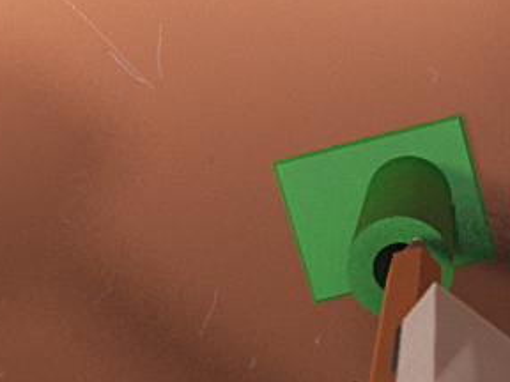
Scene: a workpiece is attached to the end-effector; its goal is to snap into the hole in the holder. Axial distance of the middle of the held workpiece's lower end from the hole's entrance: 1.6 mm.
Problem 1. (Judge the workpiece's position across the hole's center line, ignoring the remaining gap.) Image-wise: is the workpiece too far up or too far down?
Too far up

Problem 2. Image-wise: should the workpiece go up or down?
Down

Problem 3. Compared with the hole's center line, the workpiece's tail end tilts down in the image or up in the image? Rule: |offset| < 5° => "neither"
neither

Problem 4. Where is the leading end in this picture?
(417, 239)

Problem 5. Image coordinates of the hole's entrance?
(399, 269)

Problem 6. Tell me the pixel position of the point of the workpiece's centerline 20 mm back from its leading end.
(414, 268)

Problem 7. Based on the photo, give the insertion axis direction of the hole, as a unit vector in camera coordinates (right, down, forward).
[-0.03, -0.28, 0.96]

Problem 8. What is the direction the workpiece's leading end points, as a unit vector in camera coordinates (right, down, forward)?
[-0.02, -0.29, 0.96]

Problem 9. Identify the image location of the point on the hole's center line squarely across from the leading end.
(399, 271)

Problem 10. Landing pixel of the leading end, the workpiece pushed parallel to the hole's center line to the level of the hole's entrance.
(417, 237)
